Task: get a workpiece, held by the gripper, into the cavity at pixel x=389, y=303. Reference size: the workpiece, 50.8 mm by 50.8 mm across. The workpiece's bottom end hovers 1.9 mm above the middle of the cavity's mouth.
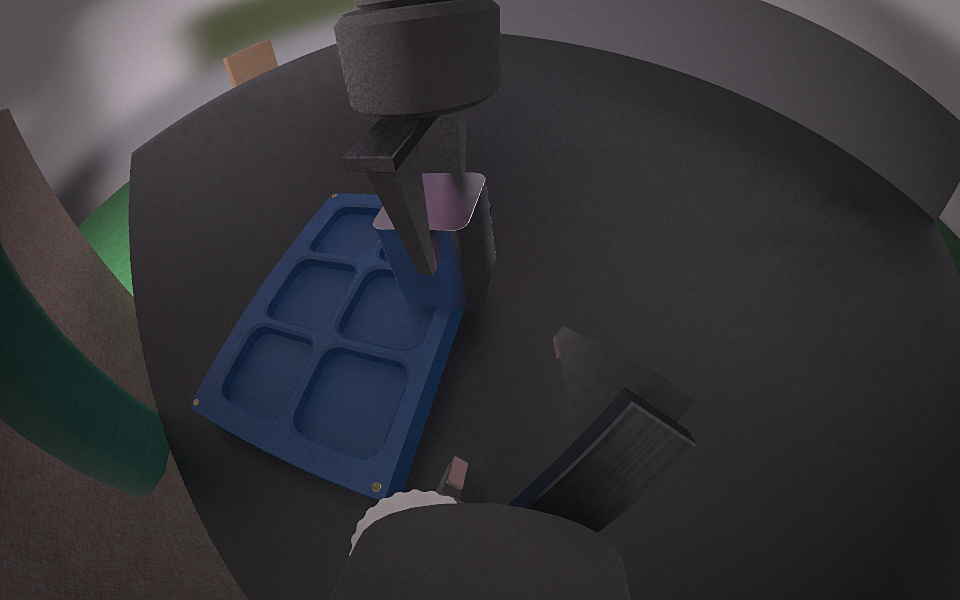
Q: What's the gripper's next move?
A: Tilt the workpiece's top 3° right, pivoting on its lower end. Move the workpiece 41.7 mm left and 5.8 mm toward the camera. Then slide it straight in.
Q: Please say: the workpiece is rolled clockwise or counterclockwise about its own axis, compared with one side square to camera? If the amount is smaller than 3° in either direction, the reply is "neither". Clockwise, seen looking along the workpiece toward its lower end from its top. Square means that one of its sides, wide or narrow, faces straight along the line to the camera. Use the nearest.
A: clockwise
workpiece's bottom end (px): (451, 276)
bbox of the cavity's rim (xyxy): [331, 265, 446, 351]
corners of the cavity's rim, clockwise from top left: (369, 265), (446, 276), (416, 351), (331, 332)
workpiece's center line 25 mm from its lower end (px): (443, 247)
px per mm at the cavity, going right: 1.6
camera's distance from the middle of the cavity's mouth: 22.6 cm
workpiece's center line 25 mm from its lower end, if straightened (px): (446, 247)
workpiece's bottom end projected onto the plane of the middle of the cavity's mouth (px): (451, 278)
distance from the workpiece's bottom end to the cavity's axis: 42.1 mm
